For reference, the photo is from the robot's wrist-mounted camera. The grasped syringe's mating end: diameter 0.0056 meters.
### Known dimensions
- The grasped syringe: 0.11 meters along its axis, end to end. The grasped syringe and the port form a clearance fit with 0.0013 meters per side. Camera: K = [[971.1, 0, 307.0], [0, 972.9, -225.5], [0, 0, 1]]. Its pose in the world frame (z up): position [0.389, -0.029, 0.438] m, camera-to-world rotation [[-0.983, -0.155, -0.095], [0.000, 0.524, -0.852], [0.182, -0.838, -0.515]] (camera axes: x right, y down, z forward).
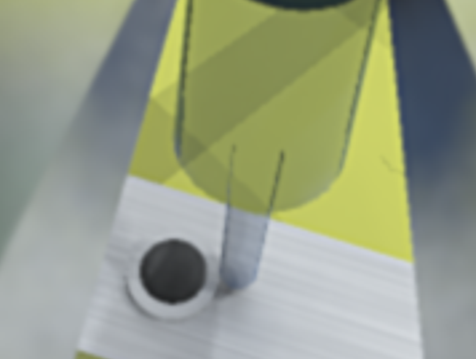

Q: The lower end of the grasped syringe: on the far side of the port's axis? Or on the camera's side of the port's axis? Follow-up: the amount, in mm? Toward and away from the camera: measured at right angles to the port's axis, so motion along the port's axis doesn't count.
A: far side, 1.0 mm
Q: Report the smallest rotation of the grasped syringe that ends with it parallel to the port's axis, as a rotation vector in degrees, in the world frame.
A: [-2, -3, 0]
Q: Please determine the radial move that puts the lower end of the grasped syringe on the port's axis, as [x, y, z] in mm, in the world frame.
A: [7.6, 0.1, 0.0]
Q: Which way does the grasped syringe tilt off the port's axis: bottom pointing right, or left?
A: right
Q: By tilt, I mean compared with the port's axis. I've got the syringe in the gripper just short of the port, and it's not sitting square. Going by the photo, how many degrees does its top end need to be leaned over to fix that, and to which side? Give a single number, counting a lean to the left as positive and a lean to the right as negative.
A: -3°
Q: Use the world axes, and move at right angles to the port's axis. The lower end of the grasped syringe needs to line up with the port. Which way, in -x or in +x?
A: +x
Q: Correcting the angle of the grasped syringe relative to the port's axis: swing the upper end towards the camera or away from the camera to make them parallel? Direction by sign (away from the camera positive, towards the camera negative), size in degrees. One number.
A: -1
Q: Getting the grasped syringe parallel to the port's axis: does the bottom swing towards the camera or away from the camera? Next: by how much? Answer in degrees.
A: away, 1°
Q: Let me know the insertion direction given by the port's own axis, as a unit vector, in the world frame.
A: [0.00, 0.00, -1.00]
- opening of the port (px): [173, 270]
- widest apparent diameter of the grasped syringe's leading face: 38 px
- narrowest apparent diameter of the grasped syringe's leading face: 35 px
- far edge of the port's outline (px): [181, 239]
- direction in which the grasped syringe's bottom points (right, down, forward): [-0.13, 0.86, 0.49]
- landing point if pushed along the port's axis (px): [237, 277]
